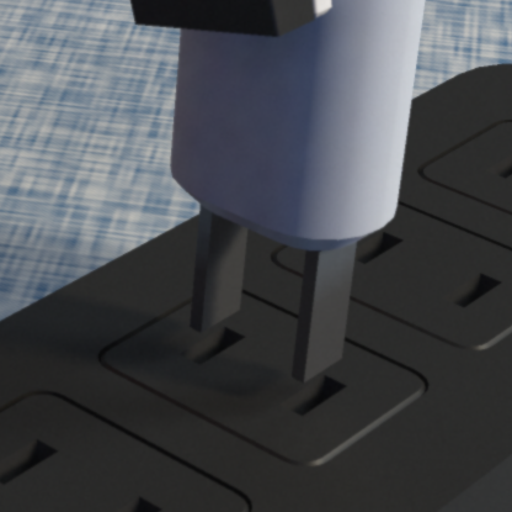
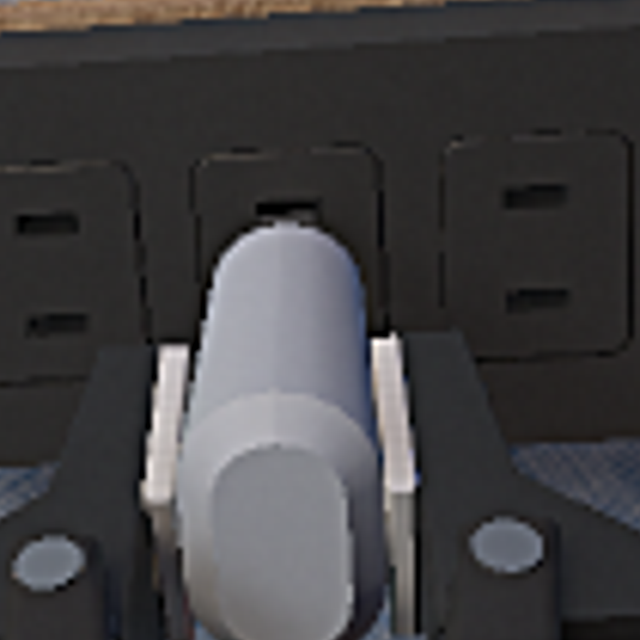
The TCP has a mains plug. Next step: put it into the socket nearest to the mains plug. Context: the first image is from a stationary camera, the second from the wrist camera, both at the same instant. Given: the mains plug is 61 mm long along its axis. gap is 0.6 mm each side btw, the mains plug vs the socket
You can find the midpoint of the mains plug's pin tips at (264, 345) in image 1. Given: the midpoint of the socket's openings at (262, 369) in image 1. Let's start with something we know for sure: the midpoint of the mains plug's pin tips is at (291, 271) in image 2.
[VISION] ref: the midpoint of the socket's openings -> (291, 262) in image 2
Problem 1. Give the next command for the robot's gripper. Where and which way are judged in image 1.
It's lined up and straight, so guide it straight in.
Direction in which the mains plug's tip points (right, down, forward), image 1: [-0.03, 0.87, 0.49]
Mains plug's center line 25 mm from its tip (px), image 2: (288, 357)
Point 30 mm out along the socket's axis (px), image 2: (288, 365)
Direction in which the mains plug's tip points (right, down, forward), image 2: [0.06, -0.24, 0.97]
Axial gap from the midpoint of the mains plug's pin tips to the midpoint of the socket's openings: 2.9 mm
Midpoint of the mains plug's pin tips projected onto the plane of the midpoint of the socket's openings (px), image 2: (291, 263)
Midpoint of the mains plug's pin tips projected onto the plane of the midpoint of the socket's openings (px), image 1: (262, 369)
